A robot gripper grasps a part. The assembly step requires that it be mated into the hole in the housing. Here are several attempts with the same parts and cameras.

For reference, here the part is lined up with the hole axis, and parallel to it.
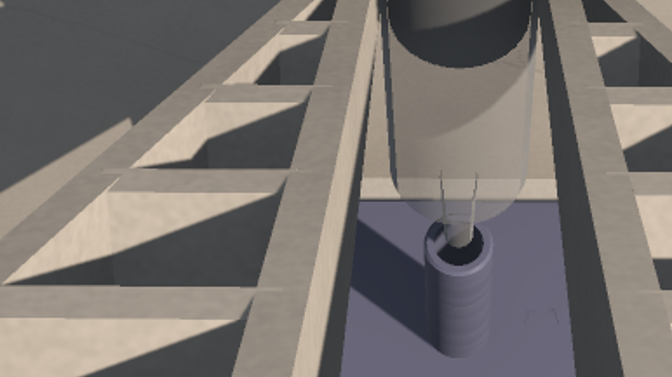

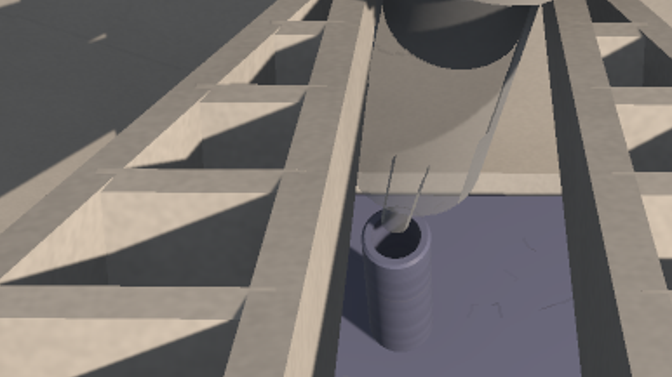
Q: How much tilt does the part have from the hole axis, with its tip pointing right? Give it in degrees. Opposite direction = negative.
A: -9
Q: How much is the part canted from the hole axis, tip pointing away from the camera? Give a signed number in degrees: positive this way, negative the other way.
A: 3
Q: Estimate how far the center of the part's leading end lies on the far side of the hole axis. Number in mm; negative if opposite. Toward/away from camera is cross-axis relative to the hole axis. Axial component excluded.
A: 1.4
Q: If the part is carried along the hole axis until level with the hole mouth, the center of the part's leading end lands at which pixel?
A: [395, 226]

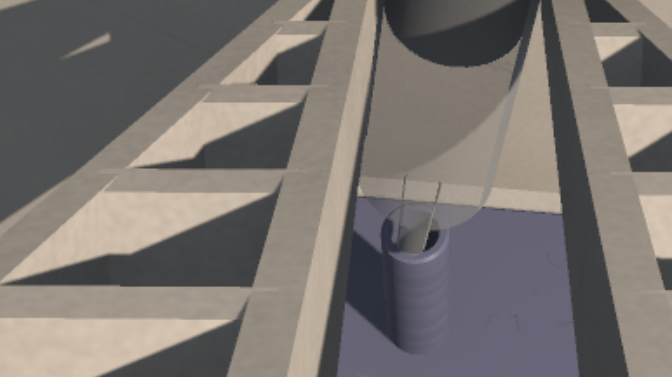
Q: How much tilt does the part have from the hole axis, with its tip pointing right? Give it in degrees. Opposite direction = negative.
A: -7
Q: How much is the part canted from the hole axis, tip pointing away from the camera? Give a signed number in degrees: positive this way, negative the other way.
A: 2
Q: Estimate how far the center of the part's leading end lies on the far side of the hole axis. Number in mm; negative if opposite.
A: -3.4
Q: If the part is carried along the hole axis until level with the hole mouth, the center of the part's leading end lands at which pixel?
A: [411, 254]

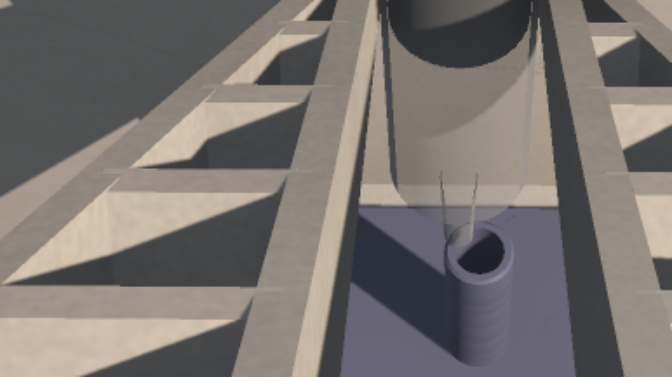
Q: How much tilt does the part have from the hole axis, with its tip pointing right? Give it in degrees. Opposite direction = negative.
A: 0
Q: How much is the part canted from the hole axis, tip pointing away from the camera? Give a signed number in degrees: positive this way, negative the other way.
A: 0
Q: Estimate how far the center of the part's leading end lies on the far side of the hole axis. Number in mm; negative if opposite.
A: 1.3
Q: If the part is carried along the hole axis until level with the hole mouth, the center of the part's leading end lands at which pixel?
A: [458, 240]

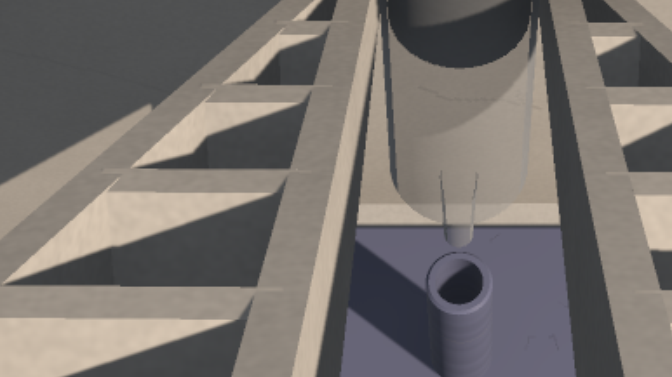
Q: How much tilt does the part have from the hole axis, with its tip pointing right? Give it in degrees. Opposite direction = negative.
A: -1
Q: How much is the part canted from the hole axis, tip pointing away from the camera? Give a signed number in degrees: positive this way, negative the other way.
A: -2
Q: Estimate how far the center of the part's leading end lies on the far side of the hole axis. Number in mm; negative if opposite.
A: 1.2
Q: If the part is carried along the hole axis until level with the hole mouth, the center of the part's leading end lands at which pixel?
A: [459, 273]

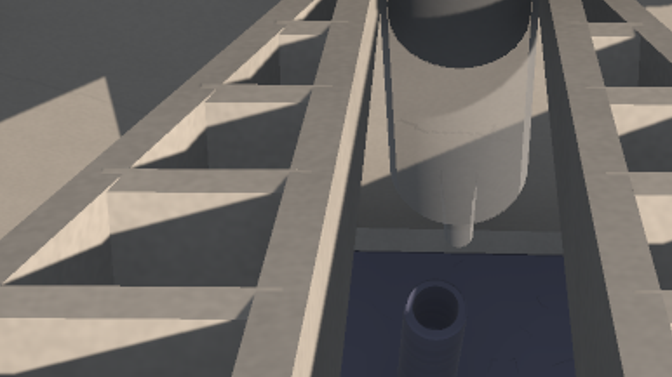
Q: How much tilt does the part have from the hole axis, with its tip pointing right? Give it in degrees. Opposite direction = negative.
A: 4
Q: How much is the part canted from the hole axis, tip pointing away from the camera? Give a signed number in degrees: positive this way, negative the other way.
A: -1
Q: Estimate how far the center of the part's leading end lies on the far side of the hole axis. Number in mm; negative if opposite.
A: 0.2
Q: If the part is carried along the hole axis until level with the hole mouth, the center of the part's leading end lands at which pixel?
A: [447, 308]

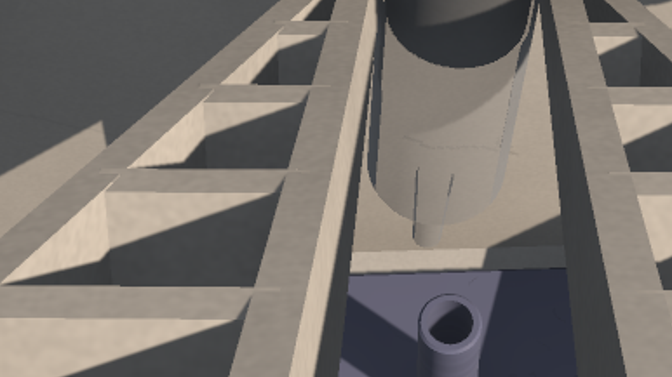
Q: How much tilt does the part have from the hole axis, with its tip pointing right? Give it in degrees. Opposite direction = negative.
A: -3
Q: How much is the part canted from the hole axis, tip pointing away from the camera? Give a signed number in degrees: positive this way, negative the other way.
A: 0
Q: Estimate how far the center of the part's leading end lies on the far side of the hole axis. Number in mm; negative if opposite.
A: 0.7
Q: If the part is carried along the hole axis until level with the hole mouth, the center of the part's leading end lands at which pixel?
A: [424, 316]

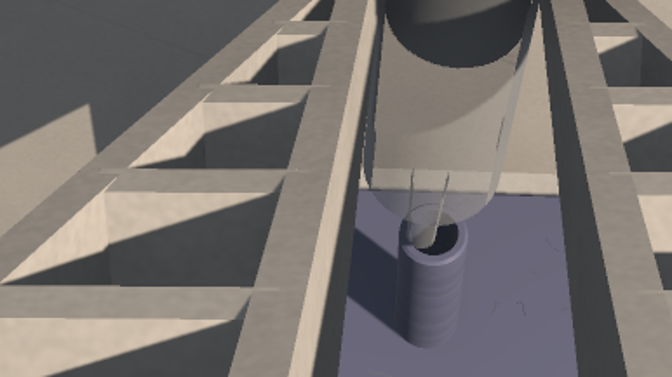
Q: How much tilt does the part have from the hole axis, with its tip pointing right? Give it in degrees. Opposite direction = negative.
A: -2
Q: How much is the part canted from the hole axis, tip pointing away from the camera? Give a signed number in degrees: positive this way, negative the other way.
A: -1
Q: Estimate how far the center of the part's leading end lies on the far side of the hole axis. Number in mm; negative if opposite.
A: -1.6
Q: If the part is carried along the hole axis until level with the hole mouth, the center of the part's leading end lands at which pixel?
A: [420, 242]
